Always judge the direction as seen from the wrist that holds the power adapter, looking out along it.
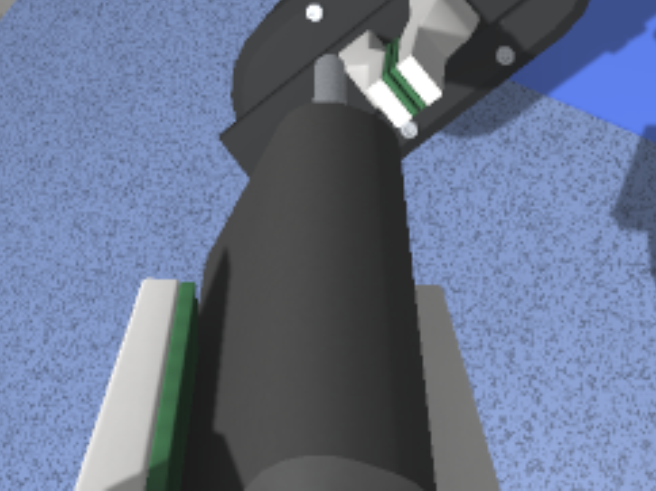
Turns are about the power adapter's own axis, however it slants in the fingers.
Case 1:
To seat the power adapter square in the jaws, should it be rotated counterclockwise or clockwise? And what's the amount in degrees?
counterclockwise, 23°
